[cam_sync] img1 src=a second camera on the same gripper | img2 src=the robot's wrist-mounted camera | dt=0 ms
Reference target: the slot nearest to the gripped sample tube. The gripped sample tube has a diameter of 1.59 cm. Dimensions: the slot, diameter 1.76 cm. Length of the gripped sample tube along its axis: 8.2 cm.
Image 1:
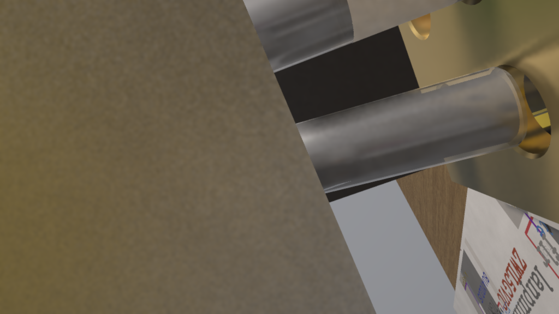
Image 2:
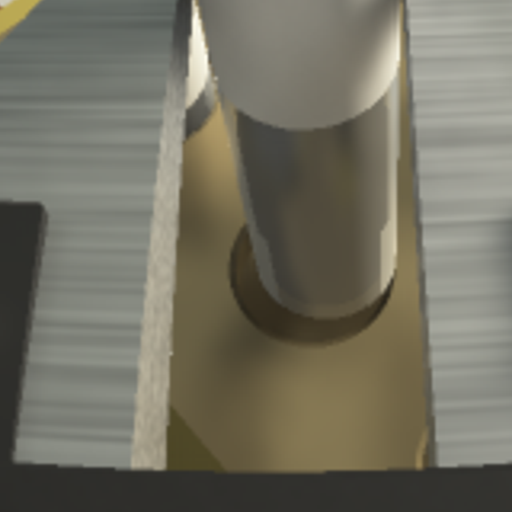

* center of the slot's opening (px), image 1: (515, 112)
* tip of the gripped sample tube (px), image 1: (508, 105)
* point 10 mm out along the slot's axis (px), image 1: (464, 130)
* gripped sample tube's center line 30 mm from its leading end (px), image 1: (353, 146)
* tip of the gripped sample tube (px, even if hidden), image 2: (326, 259)
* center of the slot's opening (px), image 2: (311, 267)
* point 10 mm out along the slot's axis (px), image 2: (308, 240)
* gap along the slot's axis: 1 mm
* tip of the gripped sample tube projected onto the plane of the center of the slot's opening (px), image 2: (326, 261)
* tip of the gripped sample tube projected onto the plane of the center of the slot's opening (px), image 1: (514, 103)
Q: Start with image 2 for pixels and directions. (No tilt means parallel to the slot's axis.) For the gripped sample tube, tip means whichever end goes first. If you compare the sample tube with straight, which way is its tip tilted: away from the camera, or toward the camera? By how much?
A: Toward the camera, 8 degrees
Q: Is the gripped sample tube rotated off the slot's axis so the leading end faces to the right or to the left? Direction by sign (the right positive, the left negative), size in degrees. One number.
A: 1
